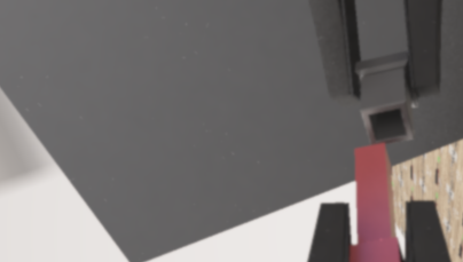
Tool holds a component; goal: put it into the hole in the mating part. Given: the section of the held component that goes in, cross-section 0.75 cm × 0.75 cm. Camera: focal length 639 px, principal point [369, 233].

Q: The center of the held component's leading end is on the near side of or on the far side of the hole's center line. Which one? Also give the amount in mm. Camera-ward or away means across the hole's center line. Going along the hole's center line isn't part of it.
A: Far side, 7.0 mm
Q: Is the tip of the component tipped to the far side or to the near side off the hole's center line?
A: Near side
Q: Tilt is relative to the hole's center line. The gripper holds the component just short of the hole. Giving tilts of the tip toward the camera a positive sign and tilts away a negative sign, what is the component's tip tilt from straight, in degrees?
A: +4°
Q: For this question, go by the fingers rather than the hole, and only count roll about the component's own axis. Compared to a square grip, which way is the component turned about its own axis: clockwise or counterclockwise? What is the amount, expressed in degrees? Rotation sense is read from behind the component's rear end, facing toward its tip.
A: Counterclockwise, 12 degrees
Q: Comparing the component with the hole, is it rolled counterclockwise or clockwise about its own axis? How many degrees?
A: Clockwise, 1 degree
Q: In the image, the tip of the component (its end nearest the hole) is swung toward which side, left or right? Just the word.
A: left
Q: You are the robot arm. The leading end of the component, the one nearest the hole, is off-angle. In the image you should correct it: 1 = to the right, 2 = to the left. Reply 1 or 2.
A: 1
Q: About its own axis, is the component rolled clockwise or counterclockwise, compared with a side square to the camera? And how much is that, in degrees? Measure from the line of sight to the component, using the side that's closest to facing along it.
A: Counterclockwise, 10 degrees
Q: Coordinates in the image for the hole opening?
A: [387, 125]
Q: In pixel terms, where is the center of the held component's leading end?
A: [372, 156]
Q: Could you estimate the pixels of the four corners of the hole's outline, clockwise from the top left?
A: [368, 115], [400, 108], [406, 135], [376, 141]
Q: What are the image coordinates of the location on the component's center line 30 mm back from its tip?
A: [377, 244]
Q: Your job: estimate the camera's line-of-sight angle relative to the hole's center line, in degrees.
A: 32 degrees
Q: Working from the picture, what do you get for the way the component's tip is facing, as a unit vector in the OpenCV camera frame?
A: [-0.03, -0.72, 0.70]
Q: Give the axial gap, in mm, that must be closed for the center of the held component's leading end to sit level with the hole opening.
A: 3.3 mm
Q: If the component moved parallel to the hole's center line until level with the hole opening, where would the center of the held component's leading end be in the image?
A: [373, 149]
